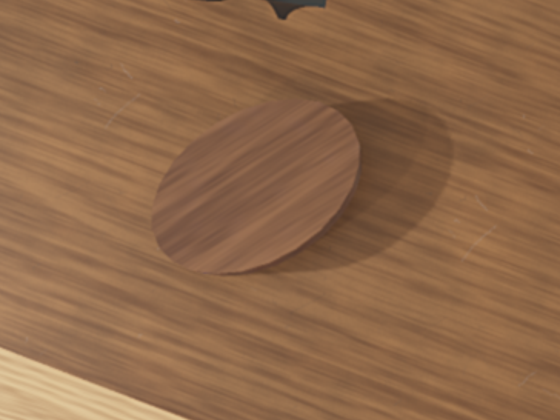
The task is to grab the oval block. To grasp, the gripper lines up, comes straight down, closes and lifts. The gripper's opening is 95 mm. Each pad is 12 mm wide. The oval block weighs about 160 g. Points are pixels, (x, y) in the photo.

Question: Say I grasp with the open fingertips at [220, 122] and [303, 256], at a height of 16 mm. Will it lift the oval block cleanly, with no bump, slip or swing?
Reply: Yes
